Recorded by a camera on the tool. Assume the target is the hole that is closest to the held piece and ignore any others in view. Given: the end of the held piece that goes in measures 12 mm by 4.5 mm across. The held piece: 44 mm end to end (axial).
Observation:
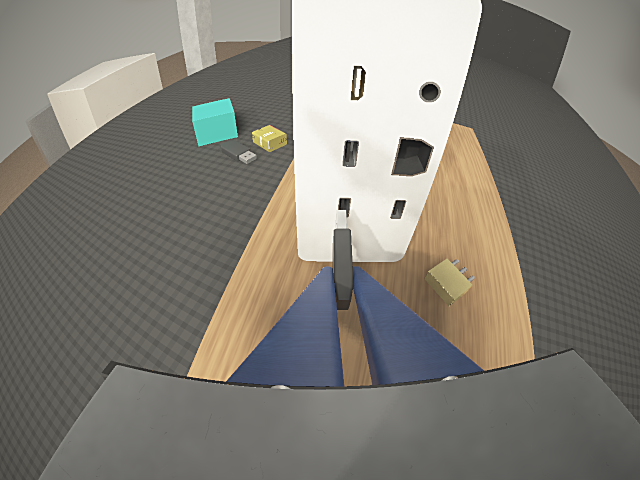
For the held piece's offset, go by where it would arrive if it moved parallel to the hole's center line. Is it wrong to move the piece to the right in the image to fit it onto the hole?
No
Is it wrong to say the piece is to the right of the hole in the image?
Yes
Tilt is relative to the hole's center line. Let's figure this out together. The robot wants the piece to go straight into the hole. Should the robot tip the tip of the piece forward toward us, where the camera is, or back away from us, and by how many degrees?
Back away from us, 8 degrees.
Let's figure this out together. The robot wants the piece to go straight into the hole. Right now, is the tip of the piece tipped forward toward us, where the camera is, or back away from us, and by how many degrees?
Forward toward us, 8 degrees.
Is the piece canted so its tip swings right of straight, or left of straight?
Right
